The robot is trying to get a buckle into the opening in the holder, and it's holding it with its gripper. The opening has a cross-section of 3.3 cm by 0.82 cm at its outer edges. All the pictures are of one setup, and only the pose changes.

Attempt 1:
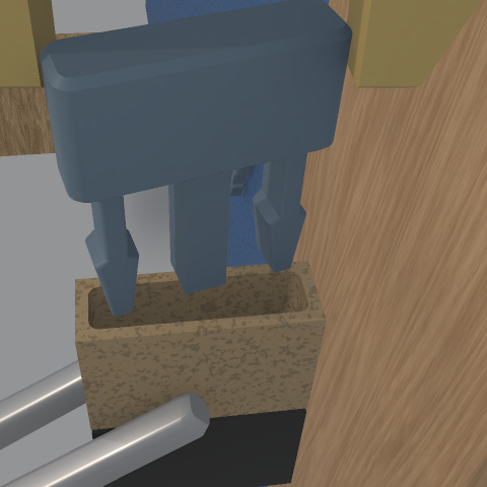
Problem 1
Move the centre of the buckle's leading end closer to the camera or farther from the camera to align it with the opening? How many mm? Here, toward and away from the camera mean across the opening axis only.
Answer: closer, 3.6 mm

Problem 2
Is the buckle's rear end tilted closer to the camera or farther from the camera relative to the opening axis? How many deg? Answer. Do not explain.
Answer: 0 degrees

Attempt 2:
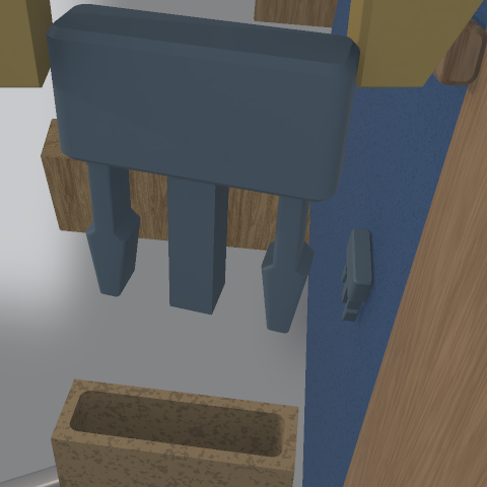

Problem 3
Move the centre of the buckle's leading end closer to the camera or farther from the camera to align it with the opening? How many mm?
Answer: closer, 8.0 mm

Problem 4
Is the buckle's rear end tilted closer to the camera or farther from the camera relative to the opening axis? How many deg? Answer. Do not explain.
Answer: closer, 1 degree

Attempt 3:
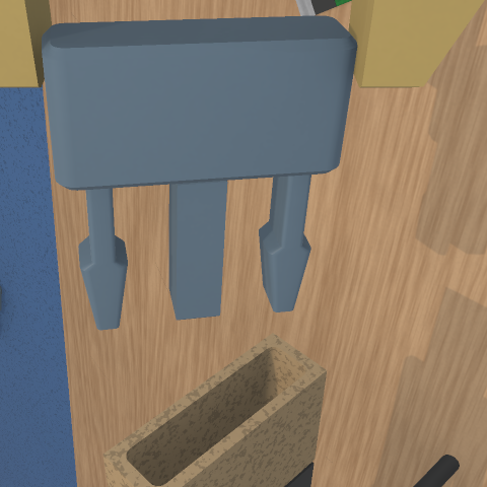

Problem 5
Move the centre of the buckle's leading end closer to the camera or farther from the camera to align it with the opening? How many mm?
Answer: closer, 4.7 mm

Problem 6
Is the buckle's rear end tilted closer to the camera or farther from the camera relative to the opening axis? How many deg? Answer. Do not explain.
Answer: farther, 2 degrees

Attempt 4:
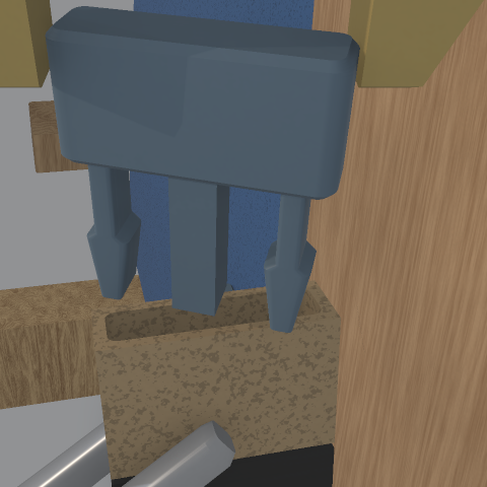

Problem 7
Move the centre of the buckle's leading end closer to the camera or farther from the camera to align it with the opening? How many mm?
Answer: farther, 2.8 mm

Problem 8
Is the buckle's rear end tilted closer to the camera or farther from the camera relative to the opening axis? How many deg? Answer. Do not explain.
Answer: closer, 12 degrees

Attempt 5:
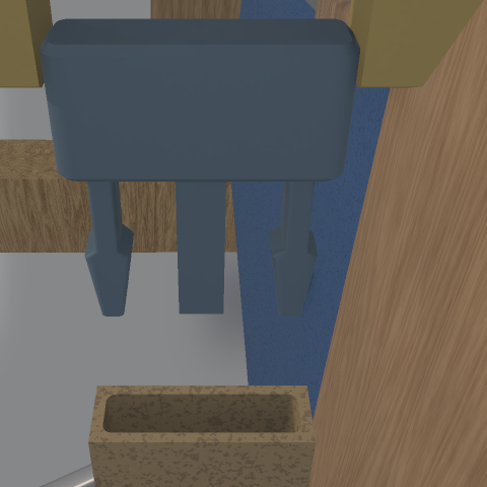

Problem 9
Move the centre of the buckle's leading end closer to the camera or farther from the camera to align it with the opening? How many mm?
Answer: 0.0 mm

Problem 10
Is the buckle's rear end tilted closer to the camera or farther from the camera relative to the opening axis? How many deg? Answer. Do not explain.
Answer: 0 degrees

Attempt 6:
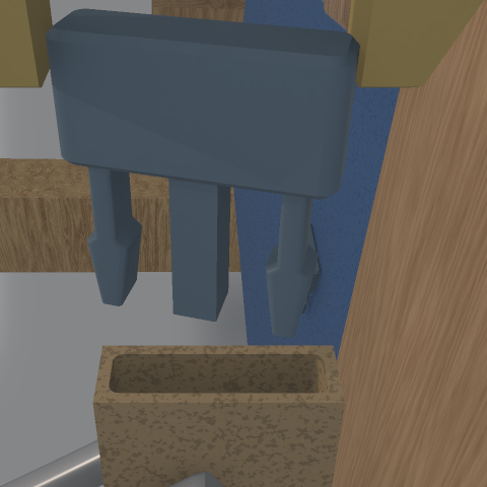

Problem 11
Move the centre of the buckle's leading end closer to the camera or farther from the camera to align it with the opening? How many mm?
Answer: closer, 2.3 mm

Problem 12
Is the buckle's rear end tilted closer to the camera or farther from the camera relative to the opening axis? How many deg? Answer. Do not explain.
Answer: 0 degrees

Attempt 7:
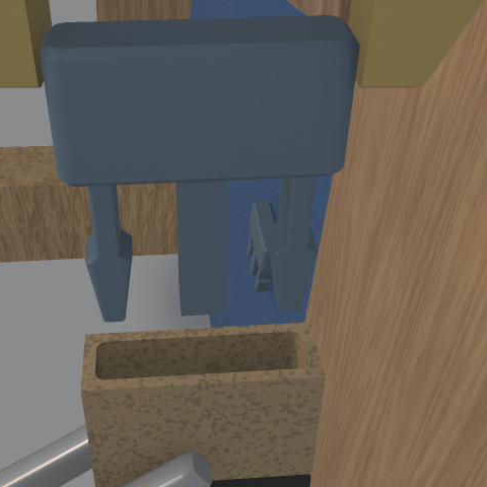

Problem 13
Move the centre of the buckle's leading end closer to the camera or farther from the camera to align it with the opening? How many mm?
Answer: farther, 0.1 mm

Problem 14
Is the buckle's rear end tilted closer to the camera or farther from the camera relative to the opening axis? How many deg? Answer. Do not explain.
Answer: 0 degrees

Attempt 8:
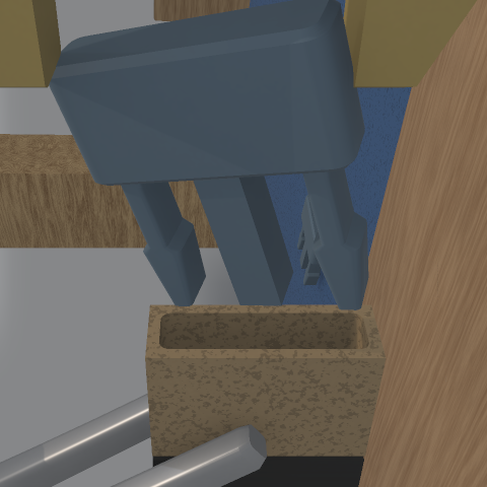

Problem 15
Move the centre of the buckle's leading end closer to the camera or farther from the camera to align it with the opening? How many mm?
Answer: farther, 3.3 mm

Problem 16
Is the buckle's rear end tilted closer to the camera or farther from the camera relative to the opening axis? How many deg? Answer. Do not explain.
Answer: closer, 2 degrees
